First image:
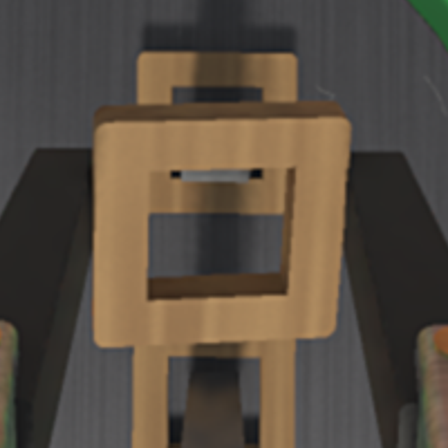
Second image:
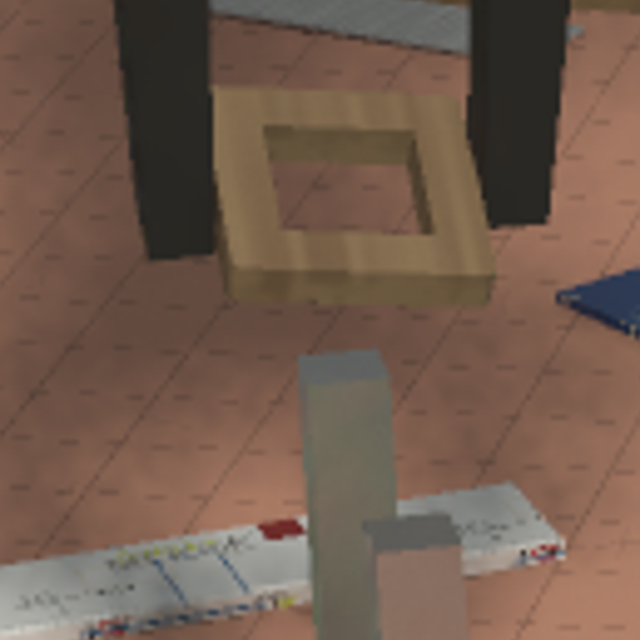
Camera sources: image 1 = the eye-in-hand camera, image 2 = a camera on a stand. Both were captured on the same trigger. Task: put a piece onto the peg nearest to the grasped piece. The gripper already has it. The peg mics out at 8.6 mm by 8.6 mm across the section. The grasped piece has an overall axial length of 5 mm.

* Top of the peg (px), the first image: (215, 147)
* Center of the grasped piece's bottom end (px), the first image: (214, 213)
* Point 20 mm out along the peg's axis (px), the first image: (215, 156)
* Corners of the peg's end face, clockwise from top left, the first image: (182, 113), (249, 114), (249, 182), (181, 181)
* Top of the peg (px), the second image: (342, 366)
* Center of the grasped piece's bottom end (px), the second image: (341, 215)
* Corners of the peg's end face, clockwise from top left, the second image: (296, 356), (377, 348), (390, 377), (308, 385)
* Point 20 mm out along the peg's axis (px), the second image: (331, 185)
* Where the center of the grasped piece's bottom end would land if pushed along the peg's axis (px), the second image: (352, 389)
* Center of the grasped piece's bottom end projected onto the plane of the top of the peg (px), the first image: (215, 198)
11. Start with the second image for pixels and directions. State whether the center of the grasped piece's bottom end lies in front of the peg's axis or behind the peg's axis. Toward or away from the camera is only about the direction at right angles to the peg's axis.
In front
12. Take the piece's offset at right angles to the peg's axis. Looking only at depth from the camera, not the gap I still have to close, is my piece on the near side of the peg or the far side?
It's on the near side.
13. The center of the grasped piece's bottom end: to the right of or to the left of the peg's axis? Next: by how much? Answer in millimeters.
Right, 0.8 mm
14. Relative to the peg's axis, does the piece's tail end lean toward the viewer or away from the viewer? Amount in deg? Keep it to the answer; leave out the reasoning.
Toward, 22 deg
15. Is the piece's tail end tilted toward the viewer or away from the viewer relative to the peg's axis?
Toward
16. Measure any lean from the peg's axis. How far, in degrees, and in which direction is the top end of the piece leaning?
11° to the right
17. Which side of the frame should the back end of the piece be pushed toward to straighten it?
Left
